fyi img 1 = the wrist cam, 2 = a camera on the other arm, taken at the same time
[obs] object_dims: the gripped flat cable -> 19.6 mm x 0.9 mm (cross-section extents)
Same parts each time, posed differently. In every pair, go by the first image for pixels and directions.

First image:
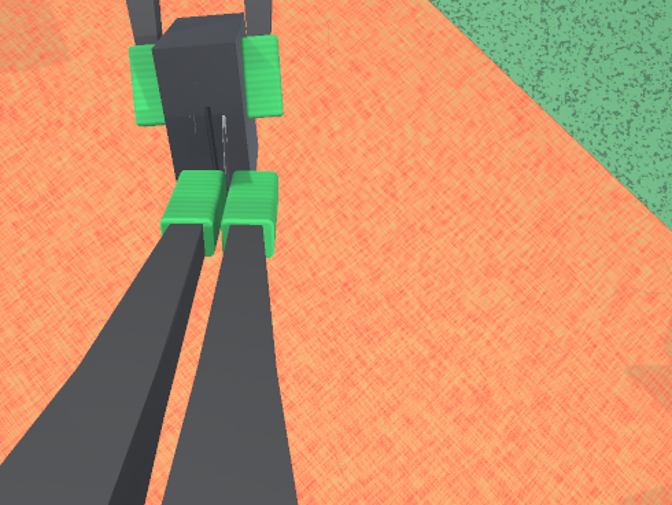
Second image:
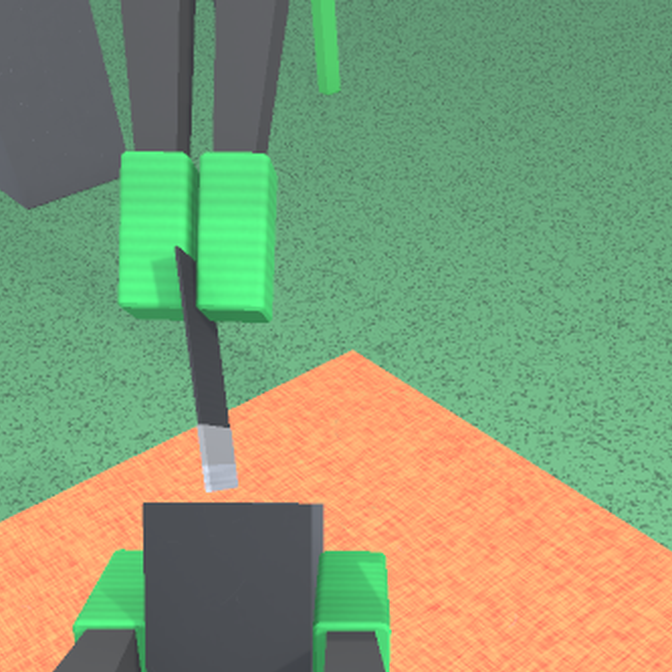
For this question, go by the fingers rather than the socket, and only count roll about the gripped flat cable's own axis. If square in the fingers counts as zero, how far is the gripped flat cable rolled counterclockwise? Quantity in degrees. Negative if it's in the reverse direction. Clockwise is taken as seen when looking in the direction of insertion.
0

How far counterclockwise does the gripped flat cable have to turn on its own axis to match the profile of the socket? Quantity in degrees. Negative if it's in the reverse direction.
4

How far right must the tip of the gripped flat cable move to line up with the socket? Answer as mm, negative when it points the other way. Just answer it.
-4.0
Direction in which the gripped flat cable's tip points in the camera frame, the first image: [-0.12, -0.43, 0.90]

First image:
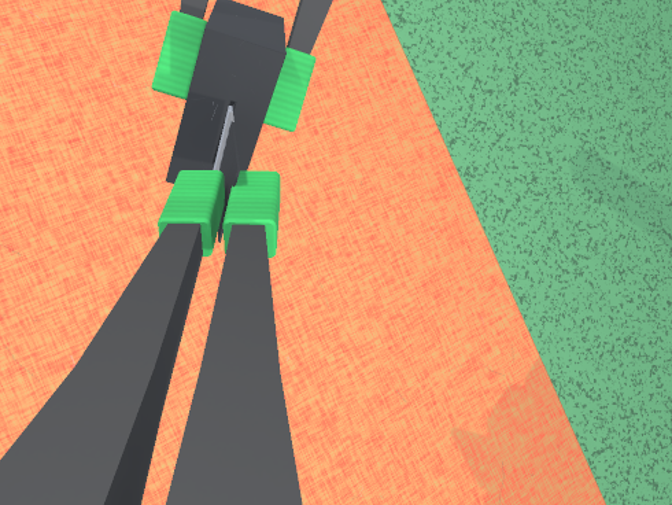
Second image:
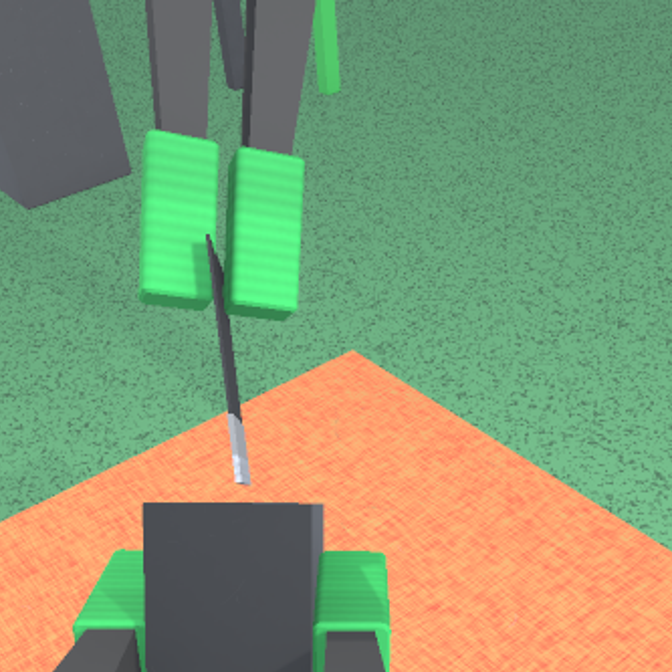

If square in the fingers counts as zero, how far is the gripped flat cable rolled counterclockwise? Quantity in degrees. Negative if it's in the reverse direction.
-16

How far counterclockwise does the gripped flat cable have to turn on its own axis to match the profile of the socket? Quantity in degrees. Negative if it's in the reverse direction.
-3

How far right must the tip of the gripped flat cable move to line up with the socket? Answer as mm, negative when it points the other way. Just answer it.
0.0
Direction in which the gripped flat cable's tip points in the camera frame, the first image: [-0.13, -0.53, 0.84]

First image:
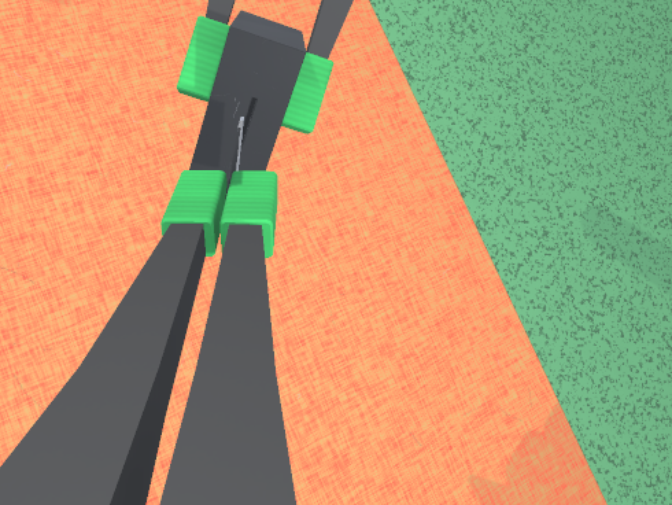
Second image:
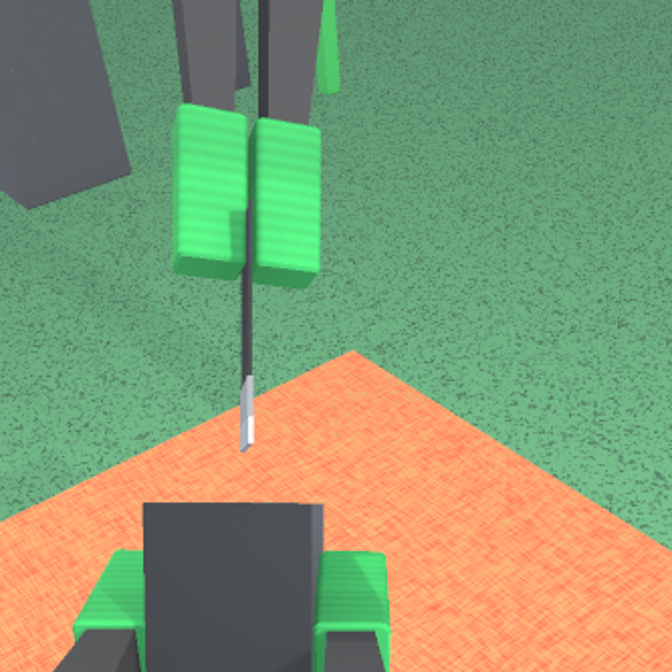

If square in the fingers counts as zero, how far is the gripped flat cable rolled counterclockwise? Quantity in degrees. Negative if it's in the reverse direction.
-7

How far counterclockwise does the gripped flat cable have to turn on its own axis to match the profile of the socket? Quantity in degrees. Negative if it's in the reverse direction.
-11

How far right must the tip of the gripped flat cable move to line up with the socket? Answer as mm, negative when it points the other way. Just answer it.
0.3
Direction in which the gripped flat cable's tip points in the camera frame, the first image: [0.01, -0.42, 0.91]

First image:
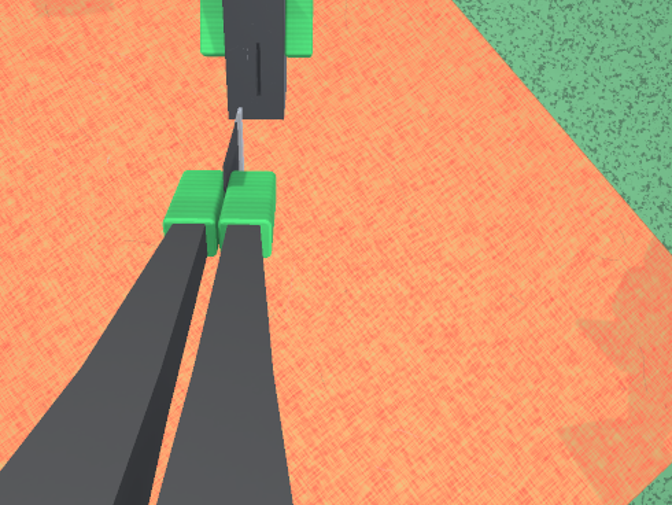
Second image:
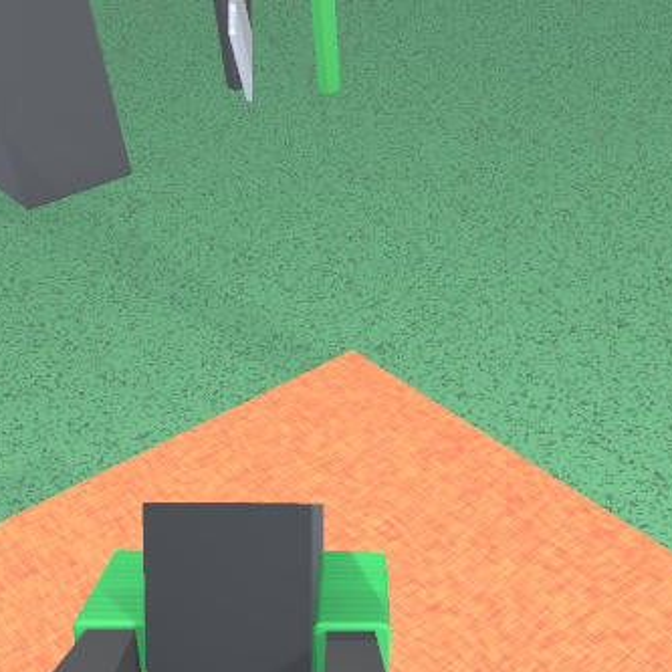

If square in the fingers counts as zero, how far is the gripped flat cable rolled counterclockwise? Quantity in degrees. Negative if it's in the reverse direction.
0

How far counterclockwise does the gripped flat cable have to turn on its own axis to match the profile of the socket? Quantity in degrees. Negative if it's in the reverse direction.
0

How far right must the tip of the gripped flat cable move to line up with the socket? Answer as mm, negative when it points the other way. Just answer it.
0.1
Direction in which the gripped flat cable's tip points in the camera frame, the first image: [0.03, -0.51, 0.86]
